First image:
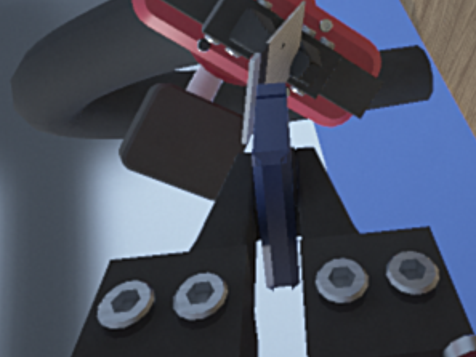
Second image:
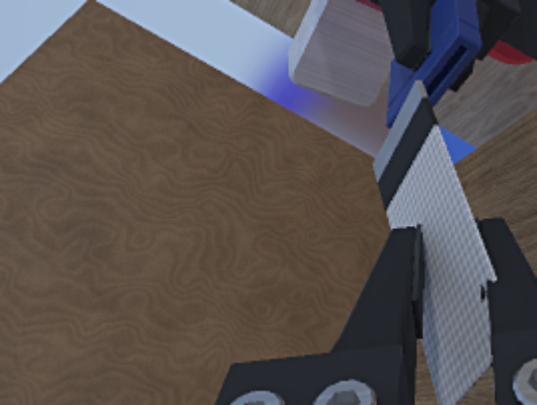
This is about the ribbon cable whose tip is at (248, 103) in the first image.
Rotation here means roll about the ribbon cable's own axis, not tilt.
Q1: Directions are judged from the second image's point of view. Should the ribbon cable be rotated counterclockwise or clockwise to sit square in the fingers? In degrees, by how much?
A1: 29 degrees counterclockwise

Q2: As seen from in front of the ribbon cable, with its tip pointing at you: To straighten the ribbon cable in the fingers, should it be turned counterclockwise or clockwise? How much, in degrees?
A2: 29 degrees clockwise

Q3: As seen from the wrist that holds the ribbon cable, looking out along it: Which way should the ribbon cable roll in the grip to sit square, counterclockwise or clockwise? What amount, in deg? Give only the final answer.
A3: 29 degrees counterclockwise

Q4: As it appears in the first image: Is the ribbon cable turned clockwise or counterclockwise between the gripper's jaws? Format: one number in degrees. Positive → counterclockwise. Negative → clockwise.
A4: 29
